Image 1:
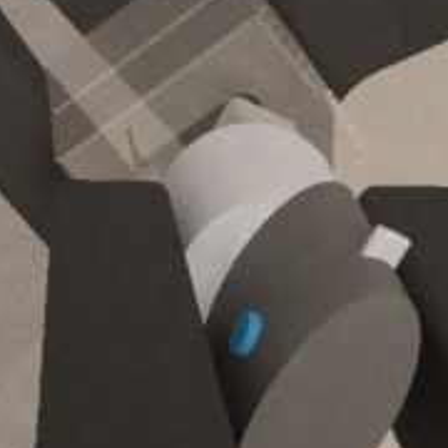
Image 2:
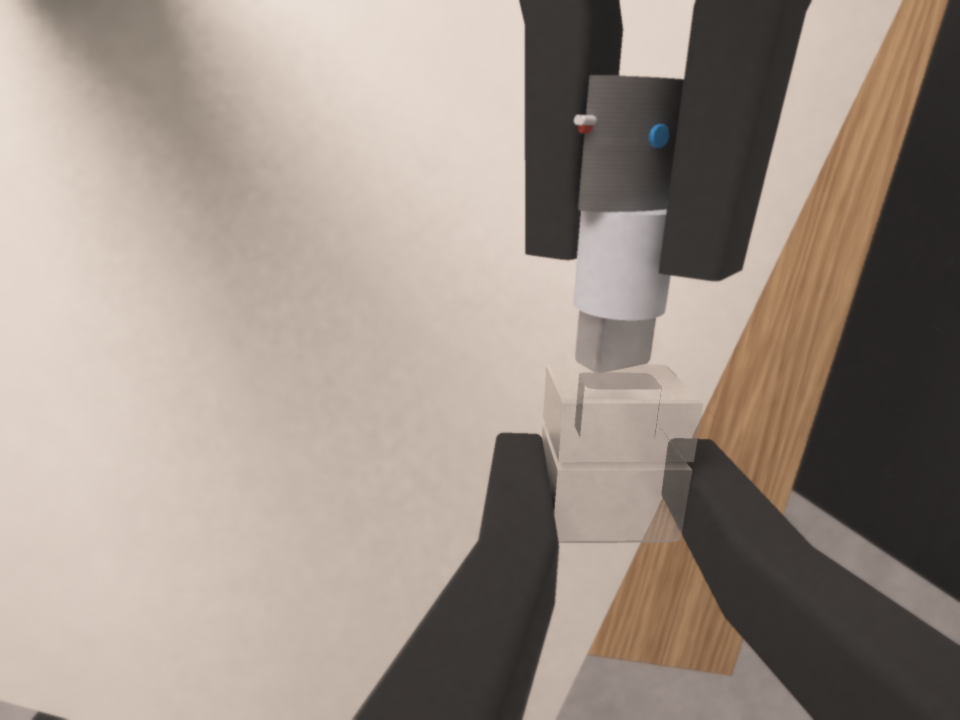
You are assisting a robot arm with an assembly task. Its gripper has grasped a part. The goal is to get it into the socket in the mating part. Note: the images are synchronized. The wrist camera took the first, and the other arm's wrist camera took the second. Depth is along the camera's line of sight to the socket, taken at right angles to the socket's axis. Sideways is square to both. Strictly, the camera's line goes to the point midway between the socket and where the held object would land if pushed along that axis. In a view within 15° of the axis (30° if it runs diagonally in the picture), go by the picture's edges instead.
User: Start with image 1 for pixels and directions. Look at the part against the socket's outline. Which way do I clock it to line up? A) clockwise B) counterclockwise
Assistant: A
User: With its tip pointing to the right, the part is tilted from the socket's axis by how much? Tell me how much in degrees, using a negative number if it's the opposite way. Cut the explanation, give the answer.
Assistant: 1
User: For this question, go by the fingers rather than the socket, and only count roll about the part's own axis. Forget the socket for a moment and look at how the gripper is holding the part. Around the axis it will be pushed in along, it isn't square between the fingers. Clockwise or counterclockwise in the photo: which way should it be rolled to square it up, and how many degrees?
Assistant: counterclockwise, 25 degrees
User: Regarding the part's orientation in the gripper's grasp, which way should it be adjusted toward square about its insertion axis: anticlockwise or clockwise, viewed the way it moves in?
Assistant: Anticlockwise
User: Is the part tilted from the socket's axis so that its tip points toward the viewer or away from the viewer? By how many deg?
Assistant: Away, 3°
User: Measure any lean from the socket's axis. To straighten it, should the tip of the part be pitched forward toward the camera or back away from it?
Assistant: The tip should be pitched forward toward the camera.
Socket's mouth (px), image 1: [213, 160]
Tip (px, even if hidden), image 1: [233, 164]
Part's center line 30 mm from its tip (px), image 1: [299, 354]
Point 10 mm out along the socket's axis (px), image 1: [232, 215]
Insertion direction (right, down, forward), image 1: [0.03, -0.33, 0.94]
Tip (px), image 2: [612, 361]
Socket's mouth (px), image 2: [619, 380]
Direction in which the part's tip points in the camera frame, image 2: [-0.02, 0.92, 0.40]
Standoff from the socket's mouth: 3.0 mm
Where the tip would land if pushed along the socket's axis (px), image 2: [610, 380]
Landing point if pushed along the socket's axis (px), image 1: [227, 149]
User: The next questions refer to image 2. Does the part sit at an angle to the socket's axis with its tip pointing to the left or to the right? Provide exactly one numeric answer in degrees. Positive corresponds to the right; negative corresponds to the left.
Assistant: -1
